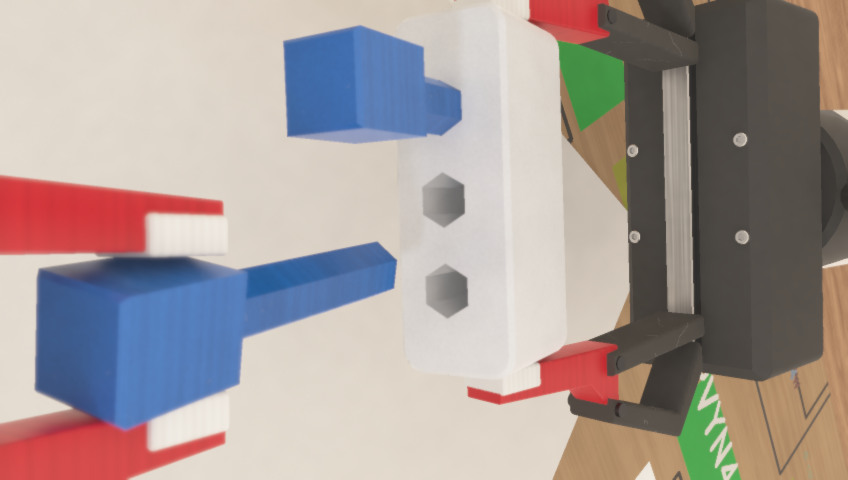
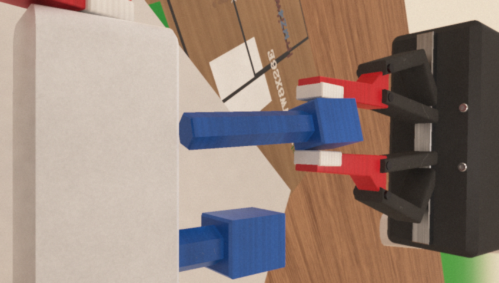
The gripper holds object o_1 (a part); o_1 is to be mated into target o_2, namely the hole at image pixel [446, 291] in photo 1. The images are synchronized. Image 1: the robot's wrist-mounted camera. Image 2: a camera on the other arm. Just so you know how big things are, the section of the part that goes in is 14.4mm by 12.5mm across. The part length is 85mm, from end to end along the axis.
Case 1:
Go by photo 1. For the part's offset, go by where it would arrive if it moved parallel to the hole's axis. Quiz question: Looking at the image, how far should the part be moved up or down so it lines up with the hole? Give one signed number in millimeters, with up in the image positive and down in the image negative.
-8.9 mm
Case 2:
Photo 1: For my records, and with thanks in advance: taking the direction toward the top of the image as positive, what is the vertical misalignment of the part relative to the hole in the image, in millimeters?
+8.9 mm
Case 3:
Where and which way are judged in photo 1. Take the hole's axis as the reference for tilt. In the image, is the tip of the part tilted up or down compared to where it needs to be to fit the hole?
up
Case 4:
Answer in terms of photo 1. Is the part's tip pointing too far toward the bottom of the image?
No
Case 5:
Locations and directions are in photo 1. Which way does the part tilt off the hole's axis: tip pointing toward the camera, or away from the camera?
away
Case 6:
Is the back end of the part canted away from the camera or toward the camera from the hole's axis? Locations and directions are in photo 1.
toward
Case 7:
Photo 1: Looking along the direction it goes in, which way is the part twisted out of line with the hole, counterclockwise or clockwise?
It's twisted 11° clockwise out of line.
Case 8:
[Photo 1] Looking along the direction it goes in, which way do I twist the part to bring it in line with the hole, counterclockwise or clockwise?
Twist it 11° counterclockwise.
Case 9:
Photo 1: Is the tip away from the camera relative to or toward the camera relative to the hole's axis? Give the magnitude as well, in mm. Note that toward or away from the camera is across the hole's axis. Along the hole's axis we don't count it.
away, 9.0 mm
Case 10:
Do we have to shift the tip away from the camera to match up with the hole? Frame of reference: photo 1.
no
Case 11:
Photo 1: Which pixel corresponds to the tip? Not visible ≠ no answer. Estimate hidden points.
(375, 269)
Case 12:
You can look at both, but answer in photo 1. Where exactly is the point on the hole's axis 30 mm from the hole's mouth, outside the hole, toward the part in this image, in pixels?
(382, 305)
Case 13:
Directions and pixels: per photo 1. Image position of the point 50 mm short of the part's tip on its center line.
(237, 305)
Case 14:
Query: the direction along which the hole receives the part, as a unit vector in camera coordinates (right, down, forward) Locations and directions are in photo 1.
[0.52, -0.05, 0.85]
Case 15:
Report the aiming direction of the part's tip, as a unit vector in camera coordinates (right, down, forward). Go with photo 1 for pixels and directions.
[0.47, -0.10, 0.88]
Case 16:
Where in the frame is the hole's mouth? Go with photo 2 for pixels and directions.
(153, 107)
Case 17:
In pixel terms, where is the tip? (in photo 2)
(185, 131)
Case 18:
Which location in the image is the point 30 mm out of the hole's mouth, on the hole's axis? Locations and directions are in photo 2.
(229, 111)
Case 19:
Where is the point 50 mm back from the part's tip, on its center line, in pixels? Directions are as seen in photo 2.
(289, 126)
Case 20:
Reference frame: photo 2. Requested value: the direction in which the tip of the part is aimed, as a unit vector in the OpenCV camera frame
[-0.83, 0.05, -0.56]
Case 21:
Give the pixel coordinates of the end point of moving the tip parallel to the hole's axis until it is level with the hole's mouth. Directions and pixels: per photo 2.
(140, 130)
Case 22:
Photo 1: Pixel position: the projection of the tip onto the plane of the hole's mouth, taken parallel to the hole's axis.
(411, 263)
